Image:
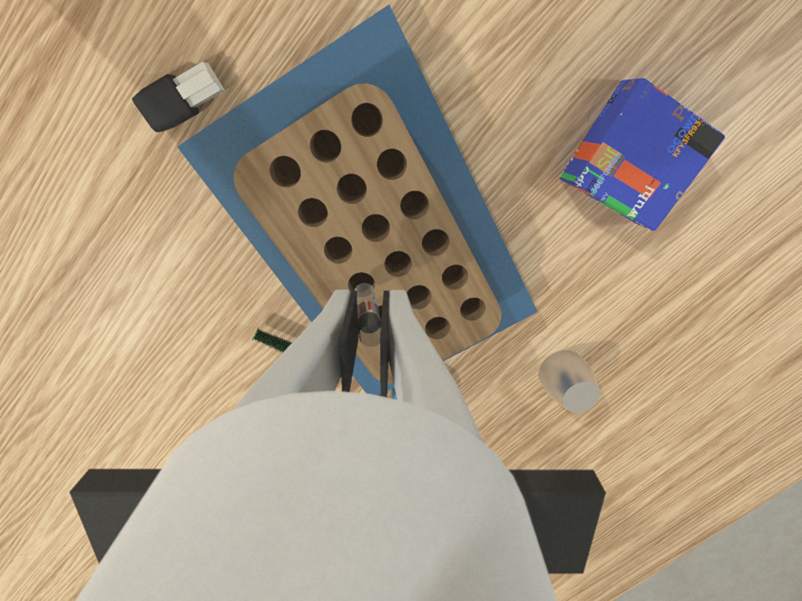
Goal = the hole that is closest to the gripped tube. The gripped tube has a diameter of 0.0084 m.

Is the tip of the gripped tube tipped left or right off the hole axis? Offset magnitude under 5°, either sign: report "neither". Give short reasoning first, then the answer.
Tip at (364, 291)
30 mm back along its center line: (369, 322)
If it were straight, that would be at (364, 324)
The difference has a component of 4.7 px right
At about 2.82 px/mm, that's 4.7 / 2.82 = 1.7 mm
Its tail end leans asin(1.7 / 30) = 3° that way, so its tip points left
Final answer: neither

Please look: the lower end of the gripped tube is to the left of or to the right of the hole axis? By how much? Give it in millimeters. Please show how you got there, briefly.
Tip at (364, 291), hole at (361, 284)
Gap along the axis ≈ 7.7 mm
Pushed straight in, it lands at (364, 284)
Its miss has a component of 2.7 px right
Scale that way ≈ 2.31 px/mm
Offset = 2.7 / 2.31 = 1.2 mm
Final answer: Right, 1.2 mm
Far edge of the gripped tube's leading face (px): (364, 299)
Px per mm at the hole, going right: 2.3
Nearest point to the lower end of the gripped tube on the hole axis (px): (361, 291)
